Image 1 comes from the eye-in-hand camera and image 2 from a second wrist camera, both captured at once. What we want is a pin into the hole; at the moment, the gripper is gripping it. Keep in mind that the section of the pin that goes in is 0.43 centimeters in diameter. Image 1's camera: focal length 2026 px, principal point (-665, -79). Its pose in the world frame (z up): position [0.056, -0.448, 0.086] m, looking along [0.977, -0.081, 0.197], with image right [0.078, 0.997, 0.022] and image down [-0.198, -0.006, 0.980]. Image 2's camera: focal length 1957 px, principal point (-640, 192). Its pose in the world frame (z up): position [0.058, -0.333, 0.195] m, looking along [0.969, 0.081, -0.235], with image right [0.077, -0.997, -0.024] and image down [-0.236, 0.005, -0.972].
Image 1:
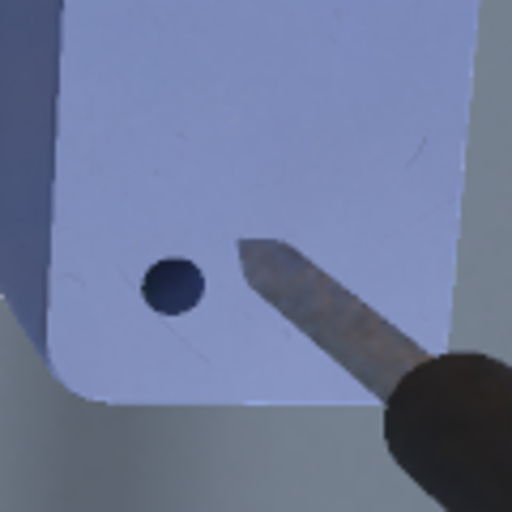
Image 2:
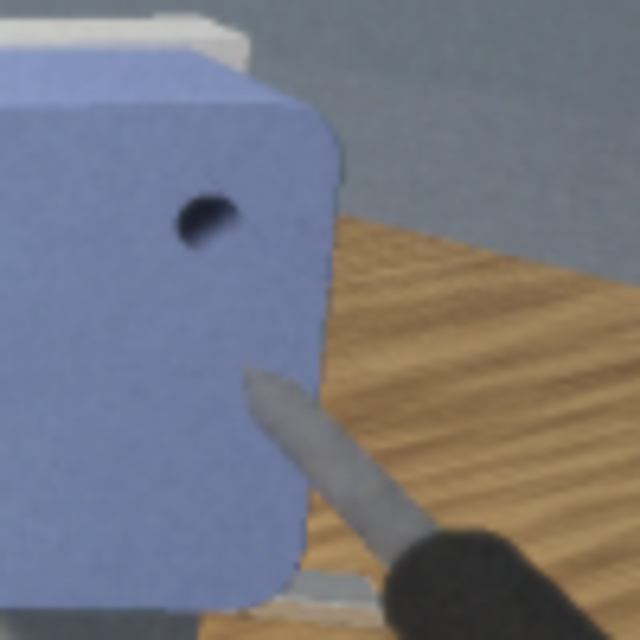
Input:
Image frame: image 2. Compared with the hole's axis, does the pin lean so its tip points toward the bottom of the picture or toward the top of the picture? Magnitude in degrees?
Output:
3° up

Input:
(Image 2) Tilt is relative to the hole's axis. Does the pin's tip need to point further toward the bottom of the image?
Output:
Yes
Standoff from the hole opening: 0.0126 m
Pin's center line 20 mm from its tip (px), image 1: (346, 329)
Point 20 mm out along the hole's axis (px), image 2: (299, 291)
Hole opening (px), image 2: (208, 223)
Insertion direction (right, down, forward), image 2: [0.08, -0.24, 0.97]
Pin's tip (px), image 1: (240, 241)
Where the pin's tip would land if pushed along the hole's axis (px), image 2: (192, 321)
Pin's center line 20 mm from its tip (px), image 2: (347, 477)
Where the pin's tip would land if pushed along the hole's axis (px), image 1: (186, 188)

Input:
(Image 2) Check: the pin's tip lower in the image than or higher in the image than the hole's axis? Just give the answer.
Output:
Lower
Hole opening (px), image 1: (173, 286)
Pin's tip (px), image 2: (245, 369)

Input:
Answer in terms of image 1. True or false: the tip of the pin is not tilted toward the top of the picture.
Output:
True

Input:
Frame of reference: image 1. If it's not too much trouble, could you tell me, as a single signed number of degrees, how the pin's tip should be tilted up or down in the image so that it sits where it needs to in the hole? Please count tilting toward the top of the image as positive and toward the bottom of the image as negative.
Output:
+3°

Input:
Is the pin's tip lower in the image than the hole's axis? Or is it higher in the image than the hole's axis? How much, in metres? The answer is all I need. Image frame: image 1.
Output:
0.0087 m higher

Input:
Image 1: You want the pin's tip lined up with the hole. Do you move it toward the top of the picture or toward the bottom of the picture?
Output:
Down

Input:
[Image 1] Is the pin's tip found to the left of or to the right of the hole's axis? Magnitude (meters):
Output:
0.0004 m right
